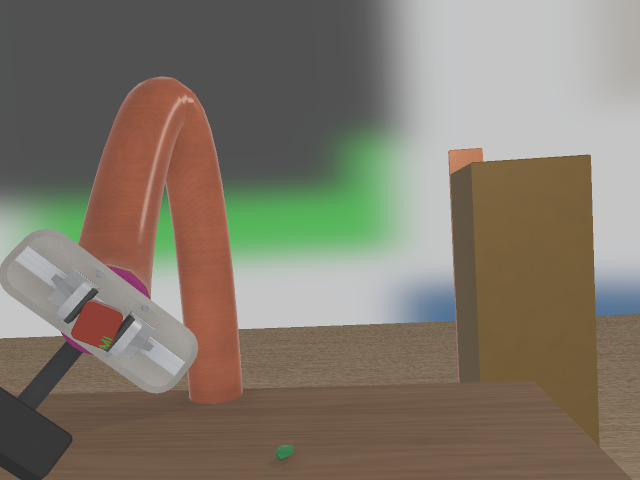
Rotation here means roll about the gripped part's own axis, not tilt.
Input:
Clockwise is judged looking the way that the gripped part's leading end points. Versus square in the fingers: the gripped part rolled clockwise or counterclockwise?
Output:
clockwise
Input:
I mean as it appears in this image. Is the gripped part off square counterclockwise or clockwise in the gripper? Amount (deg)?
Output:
15° counterclockwise
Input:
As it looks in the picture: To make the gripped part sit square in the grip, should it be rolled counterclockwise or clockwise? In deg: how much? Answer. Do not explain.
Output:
15° clockwise
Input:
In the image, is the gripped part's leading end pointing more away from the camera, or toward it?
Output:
toward
